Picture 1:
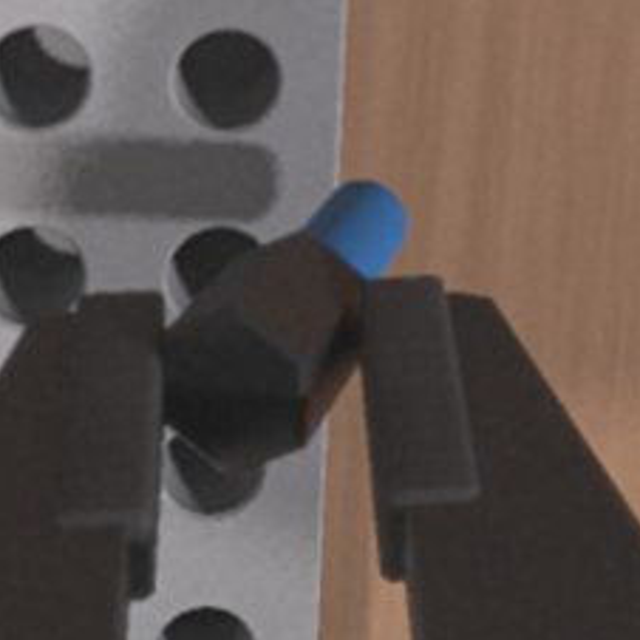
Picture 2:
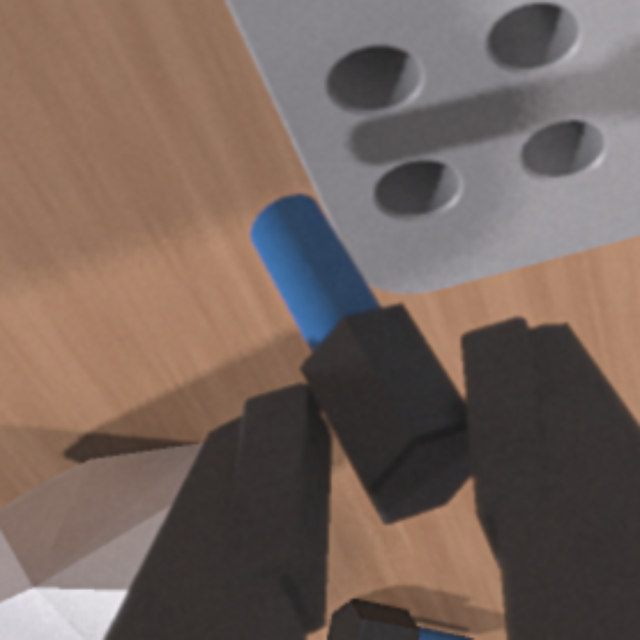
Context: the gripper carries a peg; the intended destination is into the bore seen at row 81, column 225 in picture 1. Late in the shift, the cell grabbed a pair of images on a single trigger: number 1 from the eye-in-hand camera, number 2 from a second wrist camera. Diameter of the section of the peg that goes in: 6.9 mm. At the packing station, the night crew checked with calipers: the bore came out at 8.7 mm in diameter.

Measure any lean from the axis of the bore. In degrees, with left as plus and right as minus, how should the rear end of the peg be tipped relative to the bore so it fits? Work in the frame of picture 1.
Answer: -21°

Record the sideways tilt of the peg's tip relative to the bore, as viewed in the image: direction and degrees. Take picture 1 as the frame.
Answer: Right, 21°

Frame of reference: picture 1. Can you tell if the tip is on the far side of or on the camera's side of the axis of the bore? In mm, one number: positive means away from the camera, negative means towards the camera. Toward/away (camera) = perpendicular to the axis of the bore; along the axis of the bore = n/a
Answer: 10.5

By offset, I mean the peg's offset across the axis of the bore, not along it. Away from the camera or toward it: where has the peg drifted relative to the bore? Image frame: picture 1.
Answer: Away from it

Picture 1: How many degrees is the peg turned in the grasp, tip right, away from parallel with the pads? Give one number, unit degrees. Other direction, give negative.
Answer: 21

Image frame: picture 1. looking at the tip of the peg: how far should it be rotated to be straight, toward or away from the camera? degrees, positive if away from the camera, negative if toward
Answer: -4°

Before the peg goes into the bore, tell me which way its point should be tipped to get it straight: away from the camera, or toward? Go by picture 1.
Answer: Toward
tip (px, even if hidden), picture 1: x=367, y=219
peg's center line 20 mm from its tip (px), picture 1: x=284, y=324
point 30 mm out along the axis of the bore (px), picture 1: x=220, y=229
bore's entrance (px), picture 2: x=418, y=190
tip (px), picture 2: x=283, y=219
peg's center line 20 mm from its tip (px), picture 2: x=376, y=378
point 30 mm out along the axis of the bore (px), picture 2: x=459, y=467
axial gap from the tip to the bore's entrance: 6.6 mm
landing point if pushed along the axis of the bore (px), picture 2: x=280, y=165
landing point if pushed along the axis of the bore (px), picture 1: x=361, y=187
